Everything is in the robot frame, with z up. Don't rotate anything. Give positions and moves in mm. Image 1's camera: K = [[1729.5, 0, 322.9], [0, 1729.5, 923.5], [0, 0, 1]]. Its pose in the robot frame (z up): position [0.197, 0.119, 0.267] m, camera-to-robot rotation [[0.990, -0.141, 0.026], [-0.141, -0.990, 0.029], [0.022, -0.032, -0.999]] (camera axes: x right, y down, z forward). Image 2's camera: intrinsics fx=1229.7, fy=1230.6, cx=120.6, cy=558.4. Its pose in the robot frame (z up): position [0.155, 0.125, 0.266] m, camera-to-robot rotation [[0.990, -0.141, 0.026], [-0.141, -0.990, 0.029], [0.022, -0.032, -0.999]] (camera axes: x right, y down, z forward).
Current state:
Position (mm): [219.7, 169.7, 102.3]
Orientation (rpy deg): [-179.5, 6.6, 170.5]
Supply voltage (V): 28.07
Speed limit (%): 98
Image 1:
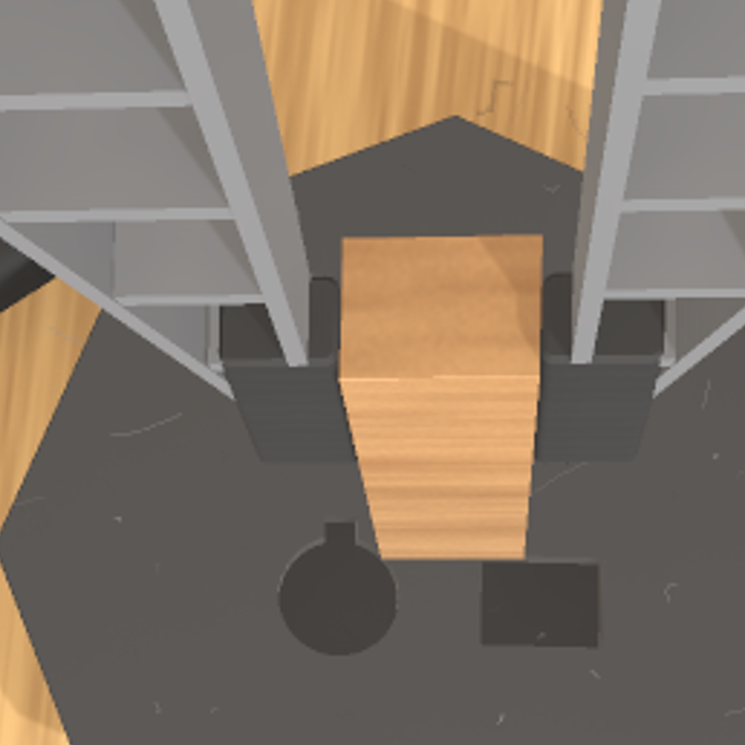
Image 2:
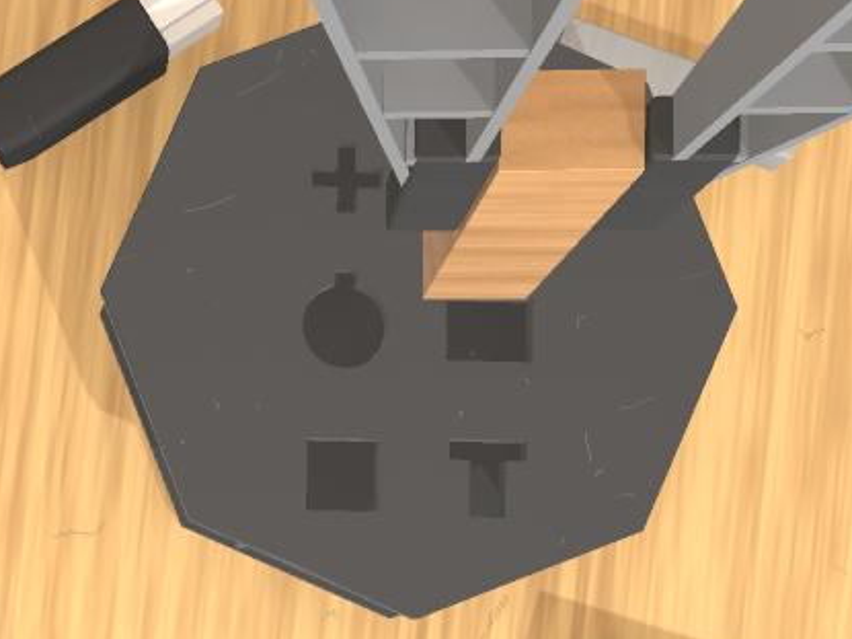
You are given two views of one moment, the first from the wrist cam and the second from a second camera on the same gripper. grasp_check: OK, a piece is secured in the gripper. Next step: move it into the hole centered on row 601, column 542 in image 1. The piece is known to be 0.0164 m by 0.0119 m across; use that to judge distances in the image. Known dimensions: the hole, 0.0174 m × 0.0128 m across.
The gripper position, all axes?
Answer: [219.7, 169.7, 102.3]

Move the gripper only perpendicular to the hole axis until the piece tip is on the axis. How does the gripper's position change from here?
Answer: [16.7, -3.4, 0.0]
